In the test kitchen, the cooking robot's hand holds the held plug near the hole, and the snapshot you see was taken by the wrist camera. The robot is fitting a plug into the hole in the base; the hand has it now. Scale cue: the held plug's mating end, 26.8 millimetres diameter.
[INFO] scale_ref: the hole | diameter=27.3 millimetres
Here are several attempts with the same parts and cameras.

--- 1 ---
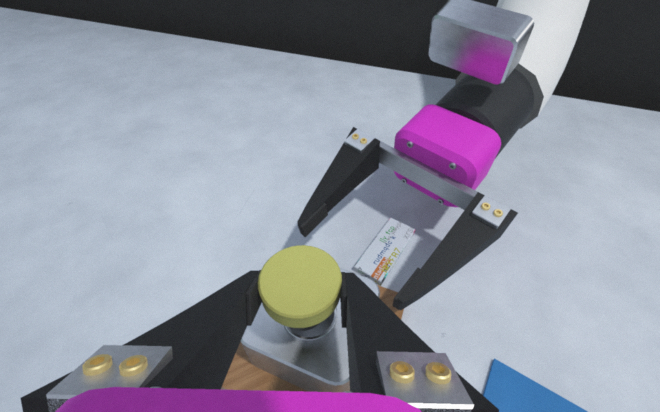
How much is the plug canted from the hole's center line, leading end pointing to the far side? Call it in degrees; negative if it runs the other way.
0
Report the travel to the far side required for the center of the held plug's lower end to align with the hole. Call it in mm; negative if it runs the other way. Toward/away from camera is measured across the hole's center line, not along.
3.4
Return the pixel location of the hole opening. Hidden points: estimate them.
[309, 312]
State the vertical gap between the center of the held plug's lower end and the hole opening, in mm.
12.1 mm

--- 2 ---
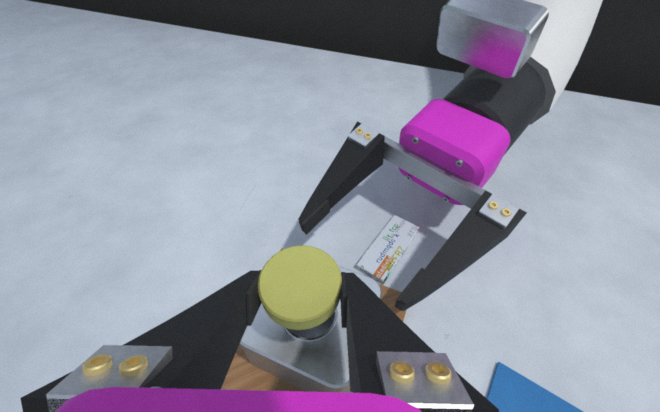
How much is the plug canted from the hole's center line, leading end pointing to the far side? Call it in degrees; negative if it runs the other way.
3
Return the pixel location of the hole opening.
[309, 312]
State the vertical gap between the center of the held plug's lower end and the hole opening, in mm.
7.8 mm

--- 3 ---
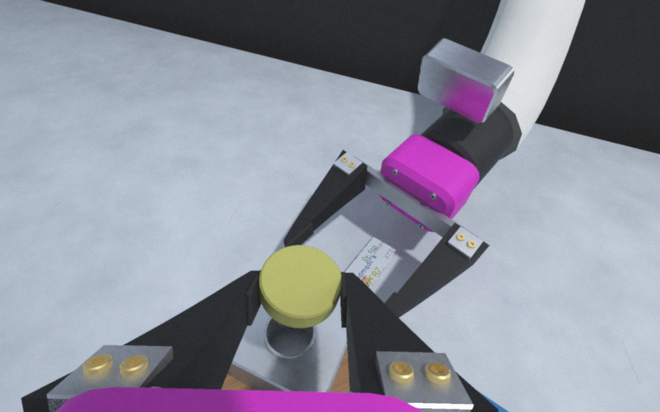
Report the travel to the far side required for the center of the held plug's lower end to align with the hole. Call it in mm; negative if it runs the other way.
1.2
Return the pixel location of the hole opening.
[290, 330]
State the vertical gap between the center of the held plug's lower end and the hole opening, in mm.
30.1 mm

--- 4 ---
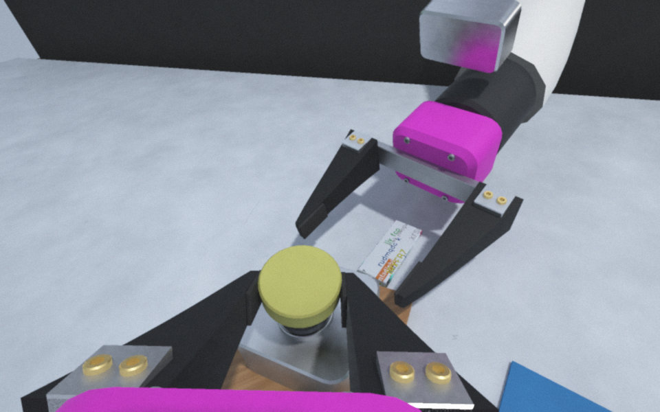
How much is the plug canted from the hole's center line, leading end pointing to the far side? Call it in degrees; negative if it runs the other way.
6
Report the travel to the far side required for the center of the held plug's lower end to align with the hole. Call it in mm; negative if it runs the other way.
1.9
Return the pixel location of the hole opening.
[304, 309]
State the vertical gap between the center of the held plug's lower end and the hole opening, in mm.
4.3 mm

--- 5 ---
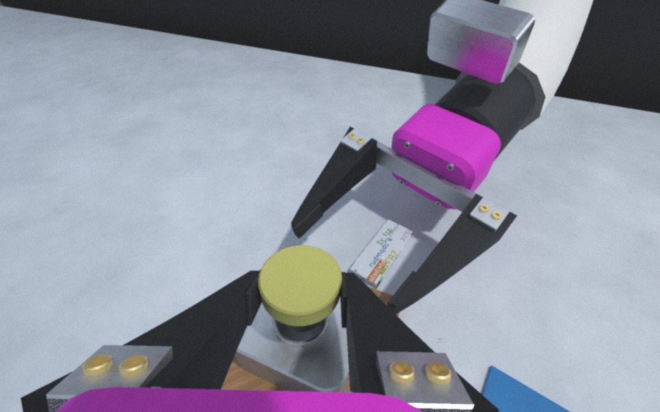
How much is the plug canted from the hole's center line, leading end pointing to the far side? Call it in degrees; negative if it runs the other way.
-3
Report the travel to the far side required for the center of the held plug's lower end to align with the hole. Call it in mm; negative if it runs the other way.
1.5
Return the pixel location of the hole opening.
[300, 315]
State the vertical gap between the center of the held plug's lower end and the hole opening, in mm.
9.2 mm

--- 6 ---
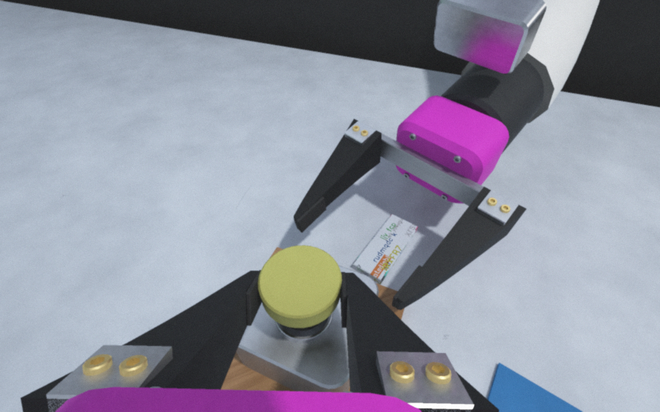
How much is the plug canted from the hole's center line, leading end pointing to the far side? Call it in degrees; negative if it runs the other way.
0
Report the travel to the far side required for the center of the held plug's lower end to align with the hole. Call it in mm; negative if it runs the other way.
0.0
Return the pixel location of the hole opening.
[303, 310]
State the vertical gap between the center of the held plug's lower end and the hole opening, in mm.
2.4 mm

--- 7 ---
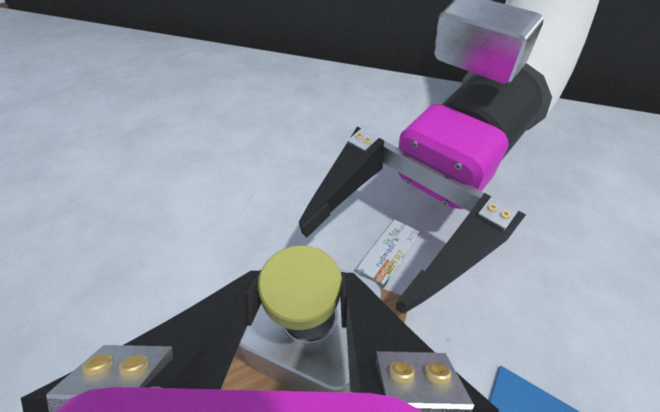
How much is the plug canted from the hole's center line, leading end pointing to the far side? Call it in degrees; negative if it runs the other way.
5
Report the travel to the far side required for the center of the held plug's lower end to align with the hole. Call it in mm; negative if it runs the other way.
-1.0
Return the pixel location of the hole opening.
[309, 313]
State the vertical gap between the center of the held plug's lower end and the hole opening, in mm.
7.5 mm

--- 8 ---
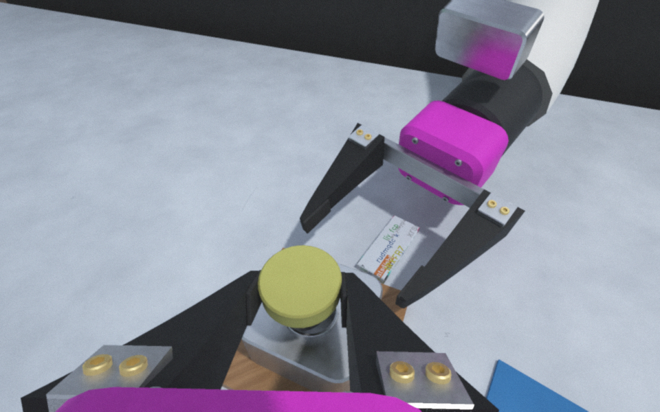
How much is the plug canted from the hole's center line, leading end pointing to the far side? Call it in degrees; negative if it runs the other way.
0
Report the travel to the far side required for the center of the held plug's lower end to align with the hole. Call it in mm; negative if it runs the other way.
3.4
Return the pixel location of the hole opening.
[310, 308]
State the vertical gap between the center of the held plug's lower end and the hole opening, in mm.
8.2 mm
